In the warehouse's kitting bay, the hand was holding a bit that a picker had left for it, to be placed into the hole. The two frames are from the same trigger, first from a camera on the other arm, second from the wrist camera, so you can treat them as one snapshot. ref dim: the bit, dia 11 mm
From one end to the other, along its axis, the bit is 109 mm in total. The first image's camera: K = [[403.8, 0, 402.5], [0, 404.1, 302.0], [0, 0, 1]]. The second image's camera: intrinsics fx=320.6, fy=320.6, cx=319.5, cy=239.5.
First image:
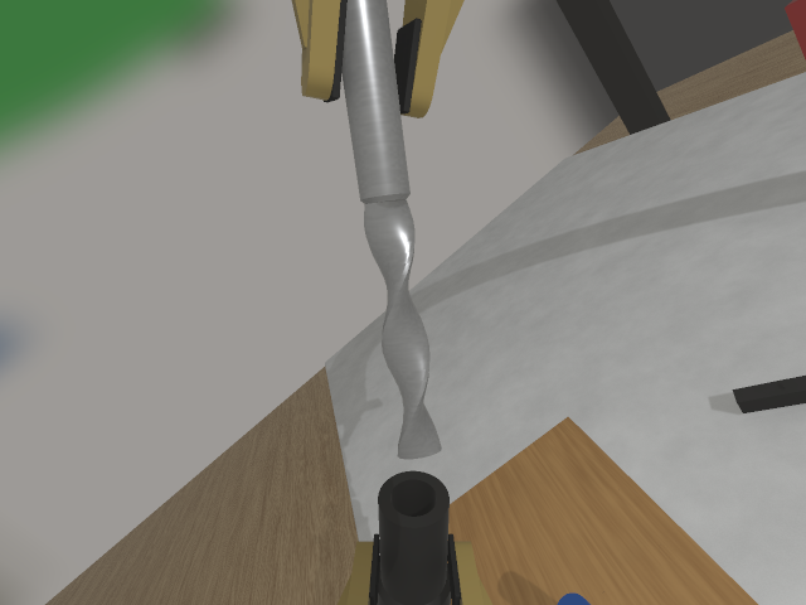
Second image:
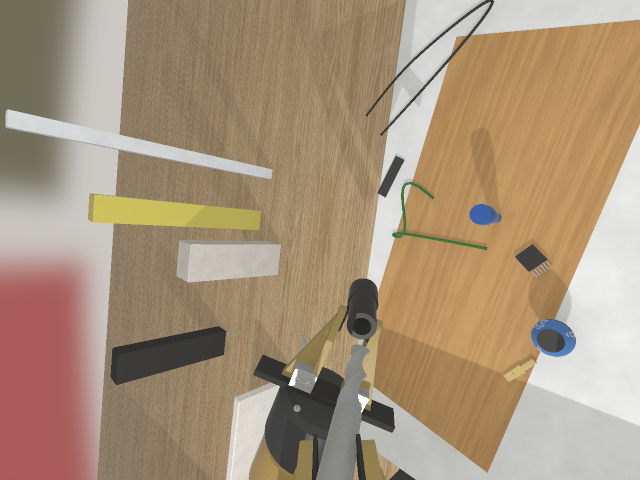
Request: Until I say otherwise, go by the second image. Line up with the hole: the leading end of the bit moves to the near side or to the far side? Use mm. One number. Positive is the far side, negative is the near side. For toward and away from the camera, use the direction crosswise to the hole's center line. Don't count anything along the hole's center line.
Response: -4.1
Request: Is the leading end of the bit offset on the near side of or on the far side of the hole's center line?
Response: far side
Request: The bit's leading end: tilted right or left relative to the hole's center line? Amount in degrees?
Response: right, 3.5°
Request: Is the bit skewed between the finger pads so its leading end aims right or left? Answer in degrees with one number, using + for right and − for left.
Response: 10.9
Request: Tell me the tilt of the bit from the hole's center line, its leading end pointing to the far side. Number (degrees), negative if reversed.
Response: 11.1
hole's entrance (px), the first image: x=413, y=497
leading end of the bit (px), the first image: x=419, y=452
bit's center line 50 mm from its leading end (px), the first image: x=392, y=247
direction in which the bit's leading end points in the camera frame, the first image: [0.13, 0.97, 0.18]
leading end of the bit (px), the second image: x=360, y=349
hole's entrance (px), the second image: x=361, y=326
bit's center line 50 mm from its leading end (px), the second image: x=351, y=397
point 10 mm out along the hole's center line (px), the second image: x=361, y=335
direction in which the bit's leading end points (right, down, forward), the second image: [0.21, -0.09, 0.97]
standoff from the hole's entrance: 18.0 mm
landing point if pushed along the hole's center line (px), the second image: x=361, y=332
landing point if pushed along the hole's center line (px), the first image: x=419, y=508
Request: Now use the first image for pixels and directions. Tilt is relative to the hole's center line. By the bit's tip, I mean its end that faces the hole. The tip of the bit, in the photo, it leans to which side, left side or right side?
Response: right
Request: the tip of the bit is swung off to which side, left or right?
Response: right
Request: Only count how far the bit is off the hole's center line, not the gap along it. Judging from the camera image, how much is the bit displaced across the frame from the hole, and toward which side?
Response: 1.5 mm toward the right
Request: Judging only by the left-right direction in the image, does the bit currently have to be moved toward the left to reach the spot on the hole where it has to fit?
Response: Yes
